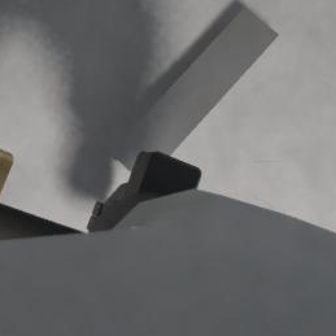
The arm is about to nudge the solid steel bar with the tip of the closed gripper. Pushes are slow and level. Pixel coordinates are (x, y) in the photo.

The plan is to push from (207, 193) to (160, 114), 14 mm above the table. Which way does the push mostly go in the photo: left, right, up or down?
up

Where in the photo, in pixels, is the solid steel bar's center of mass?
(193, 96)

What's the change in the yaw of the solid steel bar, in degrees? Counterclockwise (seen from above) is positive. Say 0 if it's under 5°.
-25
